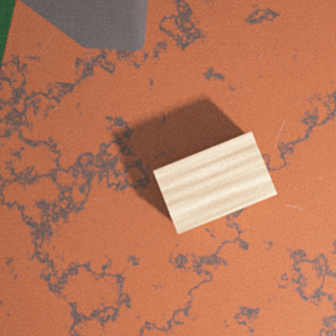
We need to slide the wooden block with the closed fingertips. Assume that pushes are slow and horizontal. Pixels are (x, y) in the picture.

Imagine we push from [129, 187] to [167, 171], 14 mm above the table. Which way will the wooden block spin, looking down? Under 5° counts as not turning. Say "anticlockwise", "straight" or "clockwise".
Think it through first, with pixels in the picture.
In the picture, it goes mostly right.
The center of mass is at [215, 182].
The push's line passes above the center of mass.
Pushing right, above the center of mass, turns it clockwise.
Answer: clockwise
